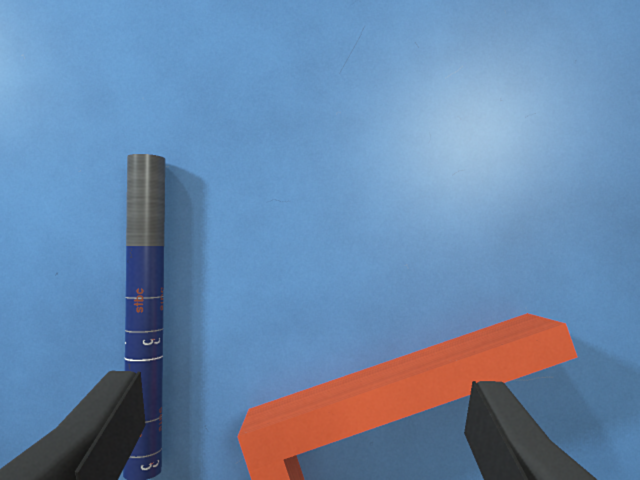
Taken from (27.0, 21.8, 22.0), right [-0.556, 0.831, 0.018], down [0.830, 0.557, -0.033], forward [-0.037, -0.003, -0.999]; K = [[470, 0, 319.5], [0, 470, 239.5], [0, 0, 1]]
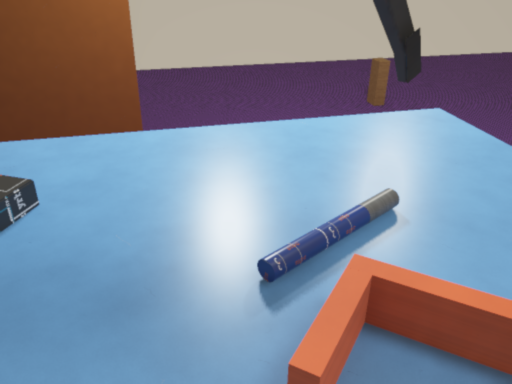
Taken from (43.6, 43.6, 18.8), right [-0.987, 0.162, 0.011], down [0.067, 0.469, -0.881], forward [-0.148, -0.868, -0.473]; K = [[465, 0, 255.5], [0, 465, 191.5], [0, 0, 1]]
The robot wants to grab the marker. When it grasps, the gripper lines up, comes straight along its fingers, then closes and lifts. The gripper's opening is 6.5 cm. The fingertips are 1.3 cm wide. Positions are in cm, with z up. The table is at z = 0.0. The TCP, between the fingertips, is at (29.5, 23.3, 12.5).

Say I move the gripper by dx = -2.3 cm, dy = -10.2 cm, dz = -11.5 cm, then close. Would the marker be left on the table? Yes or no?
No
